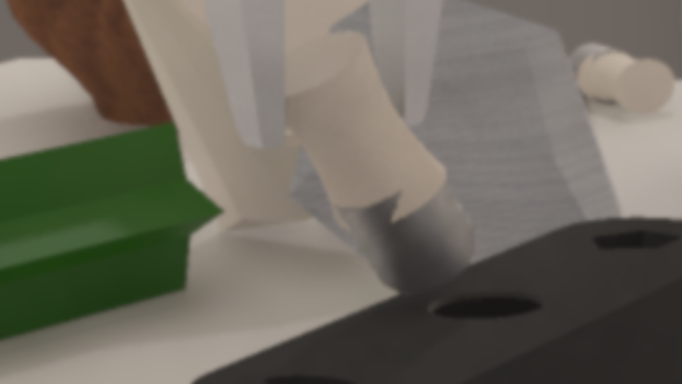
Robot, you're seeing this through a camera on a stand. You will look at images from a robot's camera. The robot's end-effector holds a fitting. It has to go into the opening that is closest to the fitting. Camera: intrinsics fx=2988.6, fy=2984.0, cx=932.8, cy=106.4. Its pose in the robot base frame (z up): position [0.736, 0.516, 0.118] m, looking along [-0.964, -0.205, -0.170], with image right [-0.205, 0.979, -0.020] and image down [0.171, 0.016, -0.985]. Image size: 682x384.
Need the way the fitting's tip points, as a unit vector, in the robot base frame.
[-0.41, 0.30, -0.86]
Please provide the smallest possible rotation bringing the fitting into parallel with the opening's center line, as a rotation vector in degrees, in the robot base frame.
[-18, -24, 0]
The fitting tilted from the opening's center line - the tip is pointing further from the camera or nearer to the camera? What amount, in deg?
17 degrees further
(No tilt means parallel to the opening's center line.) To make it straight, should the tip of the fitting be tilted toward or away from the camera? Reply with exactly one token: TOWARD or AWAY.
TOWARD
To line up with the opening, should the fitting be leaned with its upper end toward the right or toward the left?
Its upper end should be leaned toward the right.
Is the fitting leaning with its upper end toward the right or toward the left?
Its upper end is leaning toward the left.
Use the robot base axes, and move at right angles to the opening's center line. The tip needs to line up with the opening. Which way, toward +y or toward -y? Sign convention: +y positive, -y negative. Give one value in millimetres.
7.2
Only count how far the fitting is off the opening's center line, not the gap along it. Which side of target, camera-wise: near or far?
Far.
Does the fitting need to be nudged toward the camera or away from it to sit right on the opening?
Toward it
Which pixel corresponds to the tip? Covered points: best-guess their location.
[435, 266]
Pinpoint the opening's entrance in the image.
[487, 304]
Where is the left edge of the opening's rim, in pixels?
[432, 308]
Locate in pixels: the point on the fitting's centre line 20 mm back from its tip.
[356, 139]
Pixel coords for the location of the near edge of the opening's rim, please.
[488, 317]
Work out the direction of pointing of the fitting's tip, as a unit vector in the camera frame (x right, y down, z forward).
[0.39, 0.79, 0.48]
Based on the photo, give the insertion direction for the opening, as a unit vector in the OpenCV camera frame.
[0.02, 0.99, 0.17]
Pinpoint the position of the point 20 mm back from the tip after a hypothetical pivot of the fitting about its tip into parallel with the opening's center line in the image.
[427, 106]
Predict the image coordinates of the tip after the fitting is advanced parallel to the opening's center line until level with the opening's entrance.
[436, 300]
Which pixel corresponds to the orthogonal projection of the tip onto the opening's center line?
[485, 270]
